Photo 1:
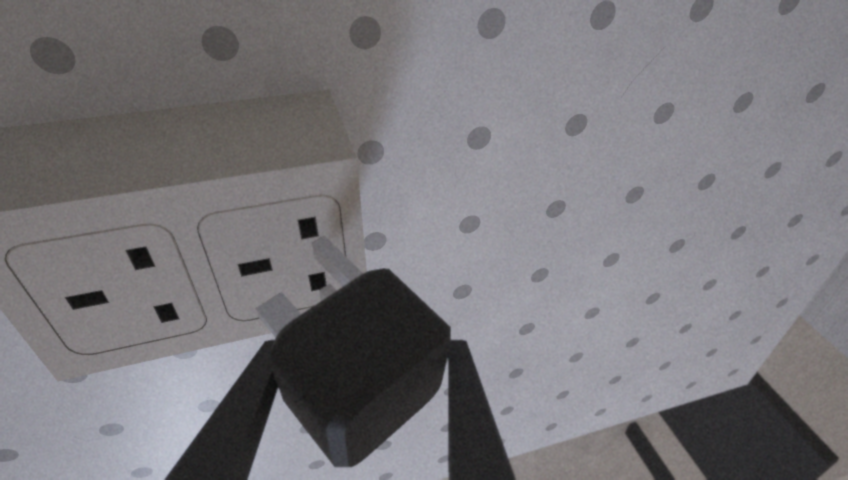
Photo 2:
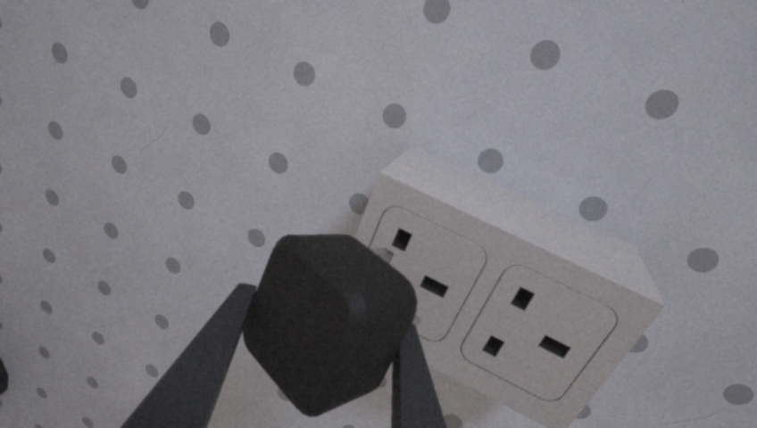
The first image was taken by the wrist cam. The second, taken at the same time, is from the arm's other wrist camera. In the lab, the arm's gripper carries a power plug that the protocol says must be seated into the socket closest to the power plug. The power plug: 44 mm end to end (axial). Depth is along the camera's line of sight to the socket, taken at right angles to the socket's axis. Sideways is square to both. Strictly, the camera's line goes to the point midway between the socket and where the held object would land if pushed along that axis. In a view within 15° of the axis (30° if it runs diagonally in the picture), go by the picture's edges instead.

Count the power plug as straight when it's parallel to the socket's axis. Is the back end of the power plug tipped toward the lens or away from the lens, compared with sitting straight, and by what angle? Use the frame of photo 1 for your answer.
Away from the lens, 9°
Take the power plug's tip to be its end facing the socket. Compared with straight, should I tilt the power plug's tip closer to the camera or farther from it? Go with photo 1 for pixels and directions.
Farther from the camera.
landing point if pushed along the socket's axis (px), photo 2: [405, 281]
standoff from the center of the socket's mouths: 15.1 mm
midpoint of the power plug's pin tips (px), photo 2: [394, 302]
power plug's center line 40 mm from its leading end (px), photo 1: [387, 393]
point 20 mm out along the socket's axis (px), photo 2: [399, 305]
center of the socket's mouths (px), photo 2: [414, 277]
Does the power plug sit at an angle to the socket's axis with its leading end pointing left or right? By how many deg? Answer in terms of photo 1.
left, 26 deg
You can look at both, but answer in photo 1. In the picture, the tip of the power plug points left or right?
left
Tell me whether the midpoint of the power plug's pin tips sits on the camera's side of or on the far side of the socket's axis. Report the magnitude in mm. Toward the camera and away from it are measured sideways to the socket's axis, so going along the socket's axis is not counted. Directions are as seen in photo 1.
camera's side, 3.4 mm
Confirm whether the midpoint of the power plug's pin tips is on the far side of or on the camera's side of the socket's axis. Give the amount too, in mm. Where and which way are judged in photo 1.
camera's side, 3.4 mm
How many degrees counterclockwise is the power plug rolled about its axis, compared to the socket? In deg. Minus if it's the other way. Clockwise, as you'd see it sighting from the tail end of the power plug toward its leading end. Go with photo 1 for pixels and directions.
2
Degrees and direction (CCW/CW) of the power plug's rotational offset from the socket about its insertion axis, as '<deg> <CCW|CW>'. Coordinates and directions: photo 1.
2 CCW
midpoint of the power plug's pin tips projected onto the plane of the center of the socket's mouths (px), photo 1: [287, 252]
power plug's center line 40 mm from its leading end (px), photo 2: [303, 321]
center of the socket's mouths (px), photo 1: [281, 262]
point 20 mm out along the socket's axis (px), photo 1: [288, 310]
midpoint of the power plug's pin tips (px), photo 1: [292, 288]
